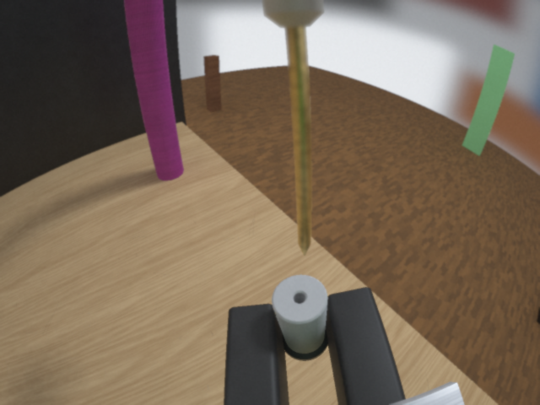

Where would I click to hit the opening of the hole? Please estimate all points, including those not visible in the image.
(299, 297)
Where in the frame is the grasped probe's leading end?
(304, 255)
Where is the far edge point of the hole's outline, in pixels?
(298, 291)
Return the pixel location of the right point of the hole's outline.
(305, 296)
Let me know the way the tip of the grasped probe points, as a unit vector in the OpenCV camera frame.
[0.10, 0.78, 0.62]
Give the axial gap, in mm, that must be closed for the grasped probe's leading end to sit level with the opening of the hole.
11.3 mm
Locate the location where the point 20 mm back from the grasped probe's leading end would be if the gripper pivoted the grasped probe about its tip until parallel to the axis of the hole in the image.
(294, 161)
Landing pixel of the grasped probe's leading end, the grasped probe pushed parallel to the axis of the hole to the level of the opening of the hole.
(307, 285)
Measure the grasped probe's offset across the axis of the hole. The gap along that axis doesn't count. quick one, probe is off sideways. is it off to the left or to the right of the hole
to the right
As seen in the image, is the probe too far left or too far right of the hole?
Too far right
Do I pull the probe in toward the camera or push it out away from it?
Pull it in toward the camera, 2.8 mm.
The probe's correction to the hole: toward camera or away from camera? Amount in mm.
Toward camera, 2.8 mm.
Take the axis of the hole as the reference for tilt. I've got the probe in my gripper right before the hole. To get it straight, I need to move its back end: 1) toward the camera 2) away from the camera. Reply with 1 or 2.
1
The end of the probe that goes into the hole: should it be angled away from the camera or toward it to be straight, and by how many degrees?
Away from the camera, 3°
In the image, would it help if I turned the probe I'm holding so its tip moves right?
Yes
